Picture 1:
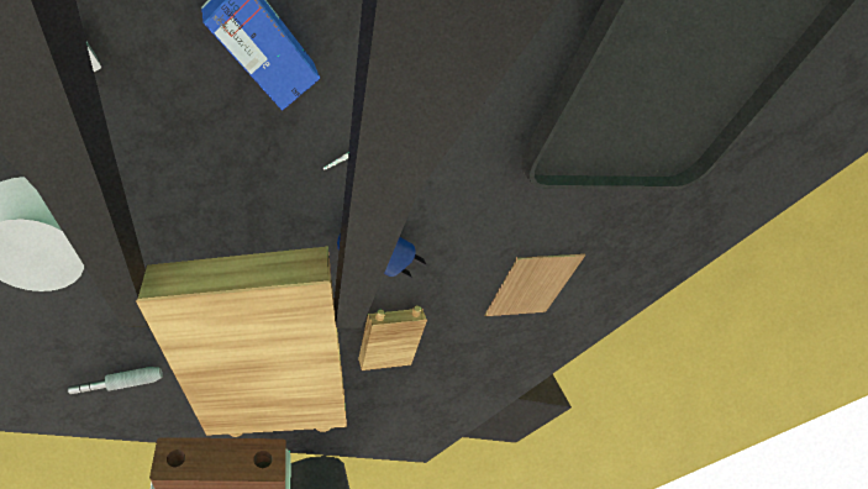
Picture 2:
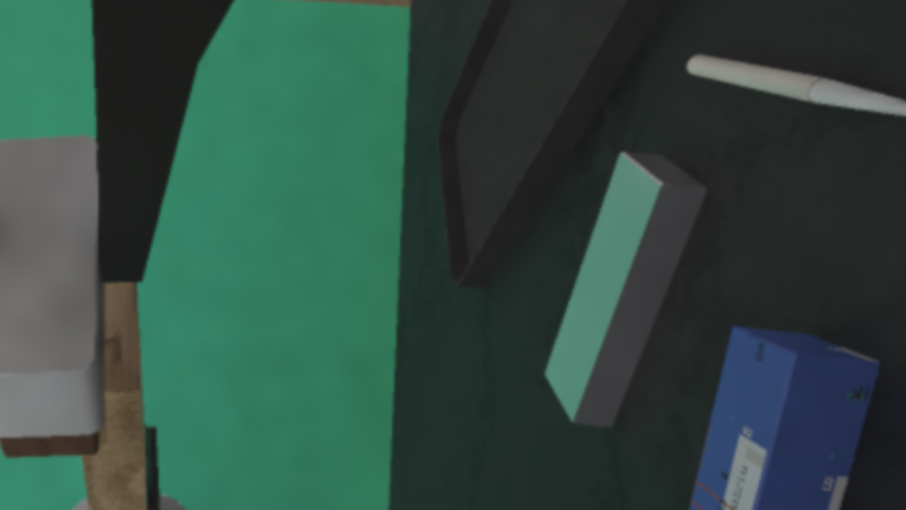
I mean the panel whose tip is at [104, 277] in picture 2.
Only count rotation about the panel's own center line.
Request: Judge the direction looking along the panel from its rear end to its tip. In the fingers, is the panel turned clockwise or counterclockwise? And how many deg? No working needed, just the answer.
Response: 0 degrees

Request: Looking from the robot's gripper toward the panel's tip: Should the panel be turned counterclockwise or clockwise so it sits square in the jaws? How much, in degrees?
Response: 0 degrees

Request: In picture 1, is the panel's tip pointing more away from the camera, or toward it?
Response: away
